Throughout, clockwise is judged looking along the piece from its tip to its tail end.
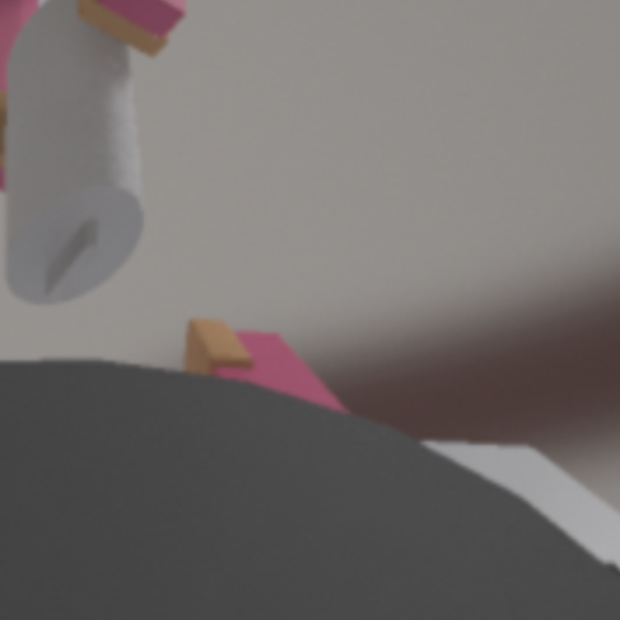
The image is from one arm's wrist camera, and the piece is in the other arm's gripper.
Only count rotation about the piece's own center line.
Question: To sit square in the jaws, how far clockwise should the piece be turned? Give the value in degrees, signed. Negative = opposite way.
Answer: +9.8
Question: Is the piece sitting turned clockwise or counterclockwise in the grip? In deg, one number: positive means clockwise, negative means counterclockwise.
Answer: -9.8
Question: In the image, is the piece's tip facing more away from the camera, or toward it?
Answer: Toward
